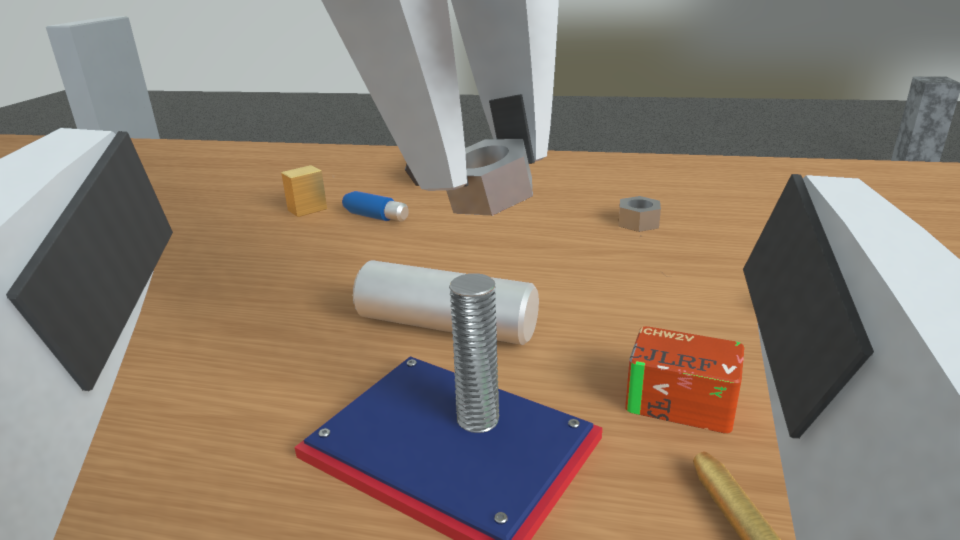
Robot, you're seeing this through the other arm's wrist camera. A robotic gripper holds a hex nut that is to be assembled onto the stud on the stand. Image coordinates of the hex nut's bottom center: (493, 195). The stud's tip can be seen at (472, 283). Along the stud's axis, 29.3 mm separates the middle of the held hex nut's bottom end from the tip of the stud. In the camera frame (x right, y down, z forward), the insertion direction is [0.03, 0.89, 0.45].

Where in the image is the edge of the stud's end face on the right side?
(494, 282)
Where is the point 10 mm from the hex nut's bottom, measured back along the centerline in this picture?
(485, 167)
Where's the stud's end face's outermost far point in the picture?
(472, 273)
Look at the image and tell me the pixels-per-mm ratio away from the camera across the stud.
1.4
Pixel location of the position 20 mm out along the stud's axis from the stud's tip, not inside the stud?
(470, 228)
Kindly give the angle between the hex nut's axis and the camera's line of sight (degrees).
65.9 deg
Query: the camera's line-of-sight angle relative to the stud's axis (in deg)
62.1 deg
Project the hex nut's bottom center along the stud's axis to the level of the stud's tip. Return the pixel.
(495, 276)
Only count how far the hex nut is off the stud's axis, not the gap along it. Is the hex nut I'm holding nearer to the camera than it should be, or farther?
It's farther than it should be.
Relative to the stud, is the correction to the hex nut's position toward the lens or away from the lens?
Toward the lens
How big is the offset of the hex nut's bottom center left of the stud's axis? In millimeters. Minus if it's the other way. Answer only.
-7.8
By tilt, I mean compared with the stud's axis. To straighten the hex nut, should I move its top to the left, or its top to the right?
Top to the right
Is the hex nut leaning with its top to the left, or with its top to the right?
Top to the left
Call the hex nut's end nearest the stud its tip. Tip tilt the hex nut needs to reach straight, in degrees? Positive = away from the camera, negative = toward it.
-4.3°
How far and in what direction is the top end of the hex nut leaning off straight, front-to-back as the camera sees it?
4.3° toward the camera
